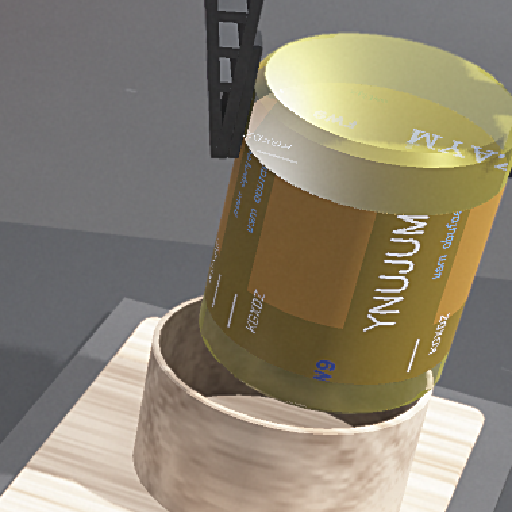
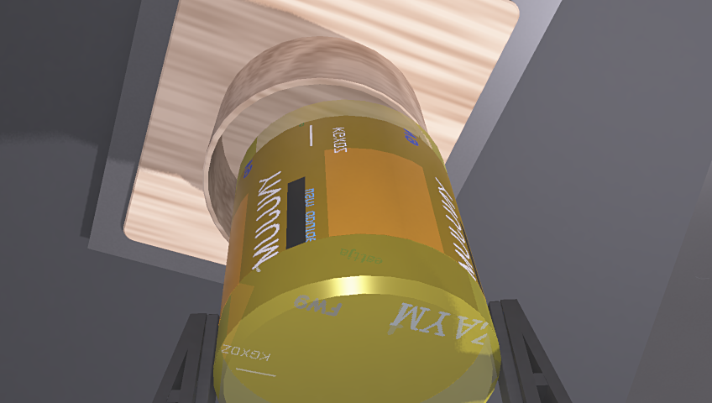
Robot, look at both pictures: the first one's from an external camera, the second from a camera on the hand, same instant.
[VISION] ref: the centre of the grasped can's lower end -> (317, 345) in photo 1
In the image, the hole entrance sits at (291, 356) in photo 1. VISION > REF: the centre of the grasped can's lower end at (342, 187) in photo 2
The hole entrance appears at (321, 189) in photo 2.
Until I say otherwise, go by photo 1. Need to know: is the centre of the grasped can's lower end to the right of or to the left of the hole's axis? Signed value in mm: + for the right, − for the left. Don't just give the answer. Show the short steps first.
Leading end at (317, 345), hole at (291, 356)
Gap along the axis ≈ 2.5 mm
Pushed straight in, it lands at (315, 354)
Its miss has a component of 23.3 px to the right
Scale that way ≈ 4.71 px/mm
Offset = 23.3 / 4.71 = 4.9 mm
=> 4.9
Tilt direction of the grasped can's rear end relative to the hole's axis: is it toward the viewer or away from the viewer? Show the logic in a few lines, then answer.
If it were straight, the grasped can would be seen about 61° from end-on
It's seen about 56° from end-on
Its rear end leans 61 - 56 = 5° toward the viewer, so its leading end points away from the viewer
=> Toward
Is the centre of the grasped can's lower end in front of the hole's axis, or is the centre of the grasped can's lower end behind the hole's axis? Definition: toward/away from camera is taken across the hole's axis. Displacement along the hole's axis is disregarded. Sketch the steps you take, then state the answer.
Photo 1: leading end at (317, 345), hole at (291, 356)
Photo 2: leading end at (342, 187), hole at (321, 189)
Let g be the gap along the axis, d the offset away from photo 1's camera, and s the offset to the right in photo 1
s ≈ 4.9 mm
In photo 1 it looks 3.5 mm out along the axis: 0.87 g + 0.49 d = 3.5
In photo 2 it looks -0.4 mm out along the axis: 0.51 g - 0.85 d + 0.14 s = -0.4
Solving: g = 2.5 mm, d = 2.8 mm
=> Behind
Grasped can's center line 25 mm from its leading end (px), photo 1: (345, 248)
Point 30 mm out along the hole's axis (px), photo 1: (318, 233)
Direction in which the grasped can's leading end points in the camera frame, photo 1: [-0.06, 0.78, 0.63]
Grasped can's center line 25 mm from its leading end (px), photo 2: (347, 253)
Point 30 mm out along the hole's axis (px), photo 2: (321, 259)
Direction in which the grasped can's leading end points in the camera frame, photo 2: [-0.07, -0.61, 0.79]
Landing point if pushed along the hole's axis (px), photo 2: (342, 182)
